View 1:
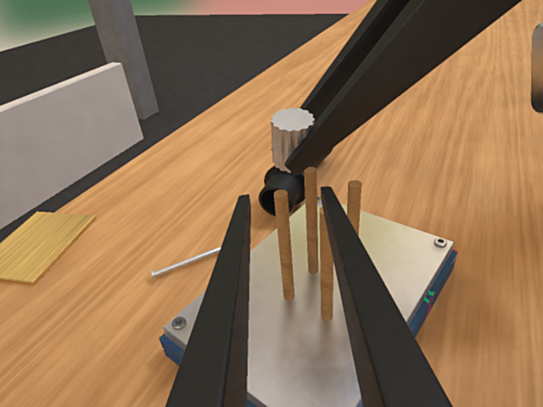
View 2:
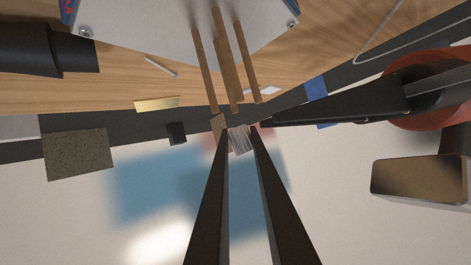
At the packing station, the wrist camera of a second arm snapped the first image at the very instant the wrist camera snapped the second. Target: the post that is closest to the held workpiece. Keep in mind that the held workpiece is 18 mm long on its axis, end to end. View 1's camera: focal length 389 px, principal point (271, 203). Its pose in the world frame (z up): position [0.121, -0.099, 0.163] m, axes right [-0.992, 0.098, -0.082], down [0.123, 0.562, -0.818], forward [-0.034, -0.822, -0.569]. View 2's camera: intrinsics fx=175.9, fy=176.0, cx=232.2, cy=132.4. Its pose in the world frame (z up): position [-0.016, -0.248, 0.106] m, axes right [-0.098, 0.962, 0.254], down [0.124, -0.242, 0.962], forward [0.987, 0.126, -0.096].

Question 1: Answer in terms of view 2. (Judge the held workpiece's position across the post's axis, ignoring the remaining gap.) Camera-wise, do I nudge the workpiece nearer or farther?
farther
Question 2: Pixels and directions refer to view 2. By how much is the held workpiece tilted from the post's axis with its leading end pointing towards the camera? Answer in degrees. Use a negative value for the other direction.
0
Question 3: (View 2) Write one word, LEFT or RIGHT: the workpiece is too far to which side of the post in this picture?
LEFT
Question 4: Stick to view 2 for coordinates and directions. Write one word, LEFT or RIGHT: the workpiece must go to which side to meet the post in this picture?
RIGHT
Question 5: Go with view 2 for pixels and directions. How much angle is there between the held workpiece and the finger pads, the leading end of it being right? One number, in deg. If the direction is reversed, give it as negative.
-19
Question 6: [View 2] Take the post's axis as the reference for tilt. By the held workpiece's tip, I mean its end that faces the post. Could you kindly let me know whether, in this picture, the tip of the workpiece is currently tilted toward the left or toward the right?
The tip is tilted toward the left.
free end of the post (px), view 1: (280, 193)
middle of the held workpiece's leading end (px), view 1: (292, 159)
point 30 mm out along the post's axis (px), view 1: (274, 121)
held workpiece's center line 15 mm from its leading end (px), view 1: (292, 126)
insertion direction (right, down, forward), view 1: [0.08, 0.82, 0.57]
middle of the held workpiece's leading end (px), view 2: (236, 128)
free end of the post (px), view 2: (235, 112)
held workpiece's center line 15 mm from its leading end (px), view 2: (244, 148)
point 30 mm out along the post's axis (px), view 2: (246, 152)
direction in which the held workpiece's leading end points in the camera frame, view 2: [-0.41, -0.91, 0.10]
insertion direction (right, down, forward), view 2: [-0.25, -0.96, 0.10]
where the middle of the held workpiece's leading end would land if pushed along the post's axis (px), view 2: (231, 112)
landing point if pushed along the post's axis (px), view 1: (294, 186)
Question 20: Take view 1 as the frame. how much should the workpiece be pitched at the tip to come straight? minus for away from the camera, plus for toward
+9°
